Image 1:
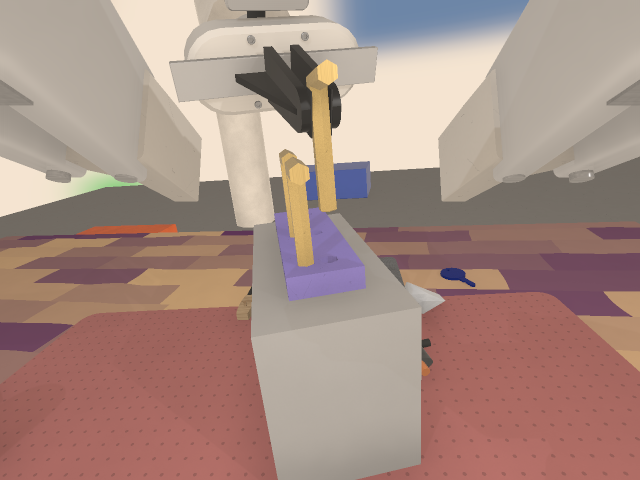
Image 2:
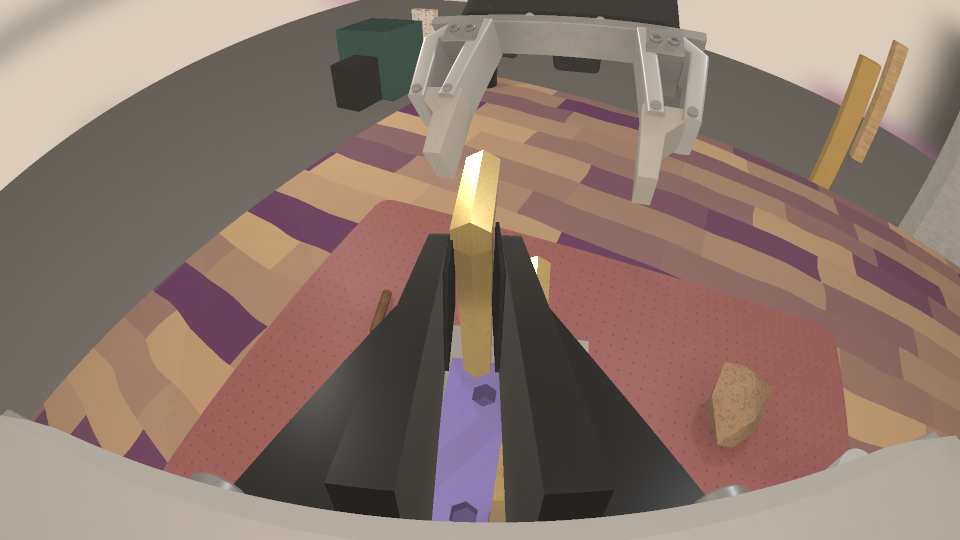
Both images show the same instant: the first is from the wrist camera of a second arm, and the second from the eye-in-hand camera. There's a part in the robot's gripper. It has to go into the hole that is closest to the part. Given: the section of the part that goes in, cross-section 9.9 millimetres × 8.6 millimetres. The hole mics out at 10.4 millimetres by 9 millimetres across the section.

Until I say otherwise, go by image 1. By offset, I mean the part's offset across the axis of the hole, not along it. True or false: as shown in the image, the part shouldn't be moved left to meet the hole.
False
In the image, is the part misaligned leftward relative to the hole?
No
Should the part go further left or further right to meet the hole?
left
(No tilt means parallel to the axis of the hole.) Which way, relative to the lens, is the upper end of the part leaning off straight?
Away from the lens
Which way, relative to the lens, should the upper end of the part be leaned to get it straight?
Toward the lens
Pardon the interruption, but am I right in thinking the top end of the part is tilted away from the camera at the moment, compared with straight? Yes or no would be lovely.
Yes
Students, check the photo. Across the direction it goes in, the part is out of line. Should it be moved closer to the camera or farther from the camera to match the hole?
Closer
